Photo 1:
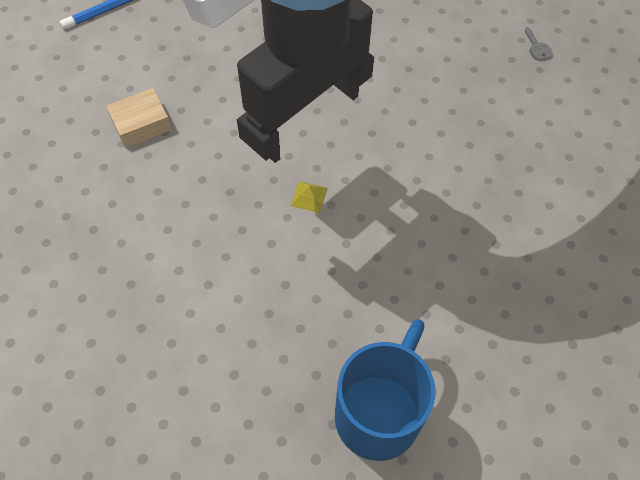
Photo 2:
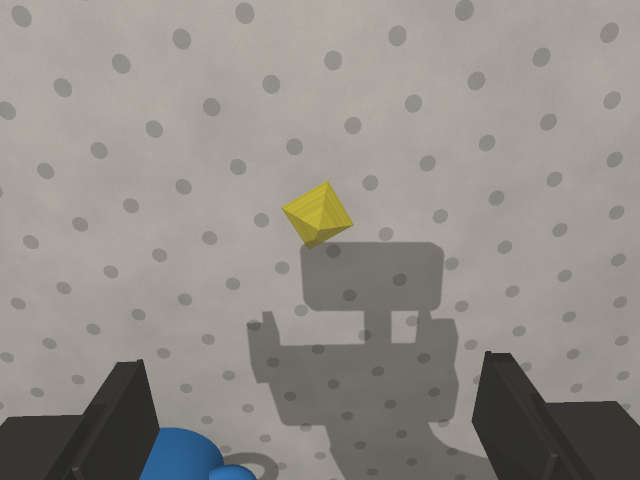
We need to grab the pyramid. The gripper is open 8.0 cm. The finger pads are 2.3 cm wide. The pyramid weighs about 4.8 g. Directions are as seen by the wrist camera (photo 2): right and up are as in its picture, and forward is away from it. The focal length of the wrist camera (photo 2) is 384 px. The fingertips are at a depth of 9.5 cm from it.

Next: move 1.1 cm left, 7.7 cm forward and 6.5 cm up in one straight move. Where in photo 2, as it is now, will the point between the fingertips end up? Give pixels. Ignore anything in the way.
(293, 178)

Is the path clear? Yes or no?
Yes

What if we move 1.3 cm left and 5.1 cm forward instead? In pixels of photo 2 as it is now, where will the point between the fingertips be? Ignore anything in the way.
(282, 339)

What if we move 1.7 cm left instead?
(248, 391)
